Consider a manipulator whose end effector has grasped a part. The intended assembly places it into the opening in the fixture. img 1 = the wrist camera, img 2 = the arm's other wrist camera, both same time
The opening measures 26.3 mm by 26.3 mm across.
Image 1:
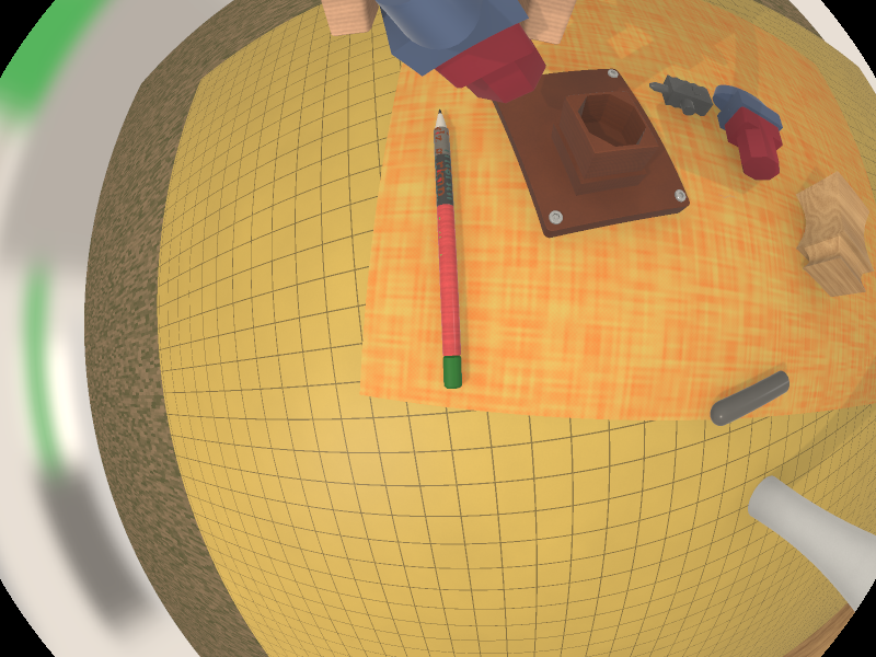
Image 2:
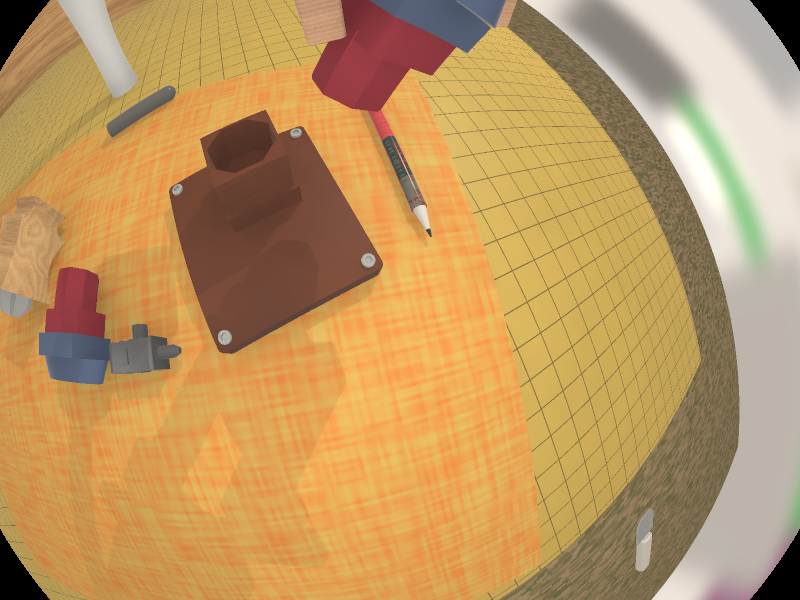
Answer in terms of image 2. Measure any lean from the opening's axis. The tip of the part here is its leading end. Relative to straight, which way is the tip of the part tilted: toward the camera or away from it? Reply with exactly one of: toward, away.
toward
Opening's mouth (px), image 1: (612, 118)
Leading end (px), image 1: (507, 73)
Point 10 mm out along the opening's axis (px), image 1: (619, 102)
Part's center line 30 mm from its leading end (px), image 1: (459, 16)
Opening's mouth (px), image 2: (240, 144)
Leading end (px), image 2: (349, 90)
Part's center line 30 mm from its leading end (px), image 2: (396, 16)
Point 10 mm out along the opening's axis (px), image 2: (233, 126)
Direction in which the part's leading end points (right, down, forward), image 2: [-0.53, 0.38, 0.76]
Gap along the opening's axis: 19.4 mm
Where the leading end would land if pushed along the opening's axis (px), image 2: (345, 128)
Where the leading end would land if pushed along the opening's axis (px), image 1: (509, 108)
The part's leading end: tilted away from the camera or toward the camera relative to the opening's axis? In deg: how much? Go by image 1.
Away, 13°
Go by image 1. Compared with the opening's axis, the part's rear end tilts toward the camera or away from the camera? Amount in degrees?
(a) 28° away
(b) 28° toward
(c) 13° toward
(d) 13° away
c
